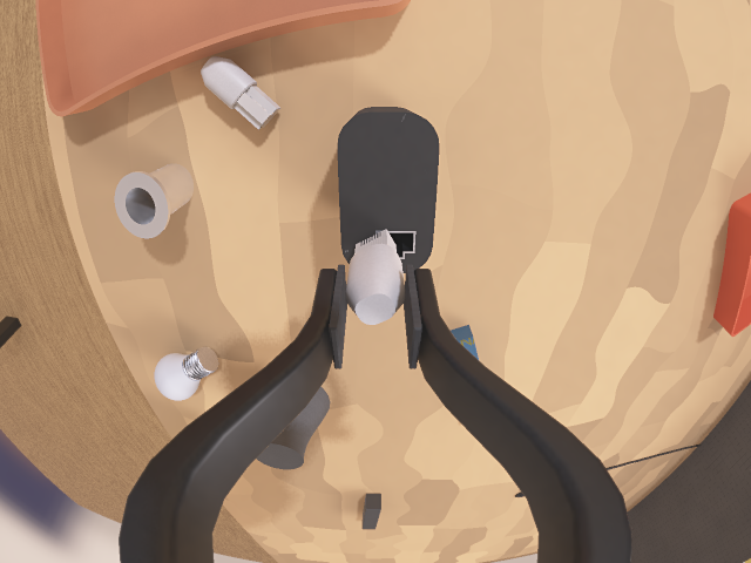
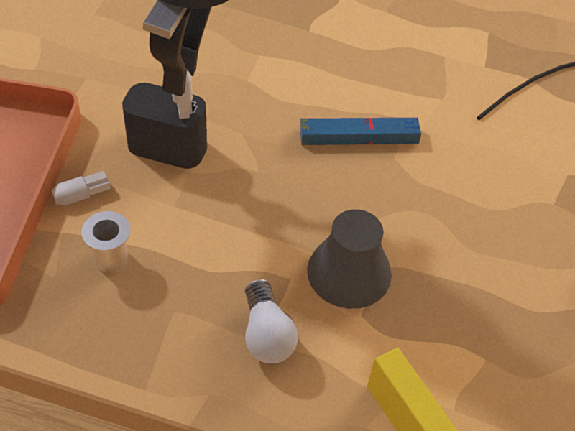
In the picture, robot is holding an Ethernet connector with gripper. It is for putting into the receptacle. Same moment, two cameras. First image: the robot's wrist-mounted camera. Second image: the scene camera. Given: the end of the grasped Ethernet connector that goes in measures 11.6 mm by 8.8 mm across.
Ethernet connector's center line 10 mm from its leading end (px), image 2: (182, 101)
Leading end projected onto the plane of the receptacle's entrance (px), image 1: (375, 242)
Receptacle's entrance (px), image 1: (395, 242)
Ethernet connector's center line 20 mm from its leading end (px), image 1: (375, 273)
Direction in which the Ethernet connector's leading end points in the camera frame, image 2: [-0.04, 0.60, 0.80]
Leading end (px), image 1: (375, 244)
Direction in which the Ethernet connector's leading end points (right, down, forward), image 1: [0.00, -0.51, 0.86]
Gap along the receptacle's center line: 1.7 mm

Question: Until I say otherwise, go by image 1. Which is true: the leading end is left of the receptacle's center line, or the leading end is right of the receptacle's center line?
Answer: Left

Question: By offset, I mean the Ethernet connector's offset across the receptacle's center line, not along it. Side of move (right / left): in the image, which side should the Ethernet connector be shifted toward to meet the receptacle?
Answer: Right

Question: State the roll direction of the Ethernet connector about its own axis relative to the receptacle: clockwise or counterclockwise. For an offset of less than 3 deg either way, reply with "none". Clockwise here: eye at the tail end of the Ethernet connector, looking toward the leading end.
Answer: Counterclockwise

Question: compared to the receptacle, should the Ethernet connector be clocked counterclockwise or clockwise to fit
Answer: clockwise
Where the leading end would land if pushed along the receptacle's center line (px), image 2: (183, 114)
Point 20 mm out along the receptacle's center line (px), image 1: (399, 271)
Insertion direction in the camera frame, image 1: [0.00, -0.52, 0.86]
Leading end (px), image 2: (183, 112)
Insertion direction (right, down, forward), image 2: [-0.05, 0.60, 0.80]
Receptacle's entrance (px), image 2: (187, 107)
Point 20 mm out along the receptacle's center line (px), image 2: (185, 86)

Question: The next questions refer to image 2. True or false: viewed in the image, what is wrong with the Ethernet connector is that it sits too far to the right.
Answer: False

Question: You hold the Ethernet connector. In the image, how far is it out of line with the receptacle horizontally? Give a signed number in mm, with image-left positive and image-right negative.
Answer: +2.6 mm

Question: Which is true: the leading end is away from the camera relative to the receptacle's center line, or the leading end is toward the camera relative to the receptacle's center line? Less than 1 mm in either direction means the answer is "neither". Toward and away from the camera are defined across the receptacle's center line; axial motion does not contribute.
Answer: Toward
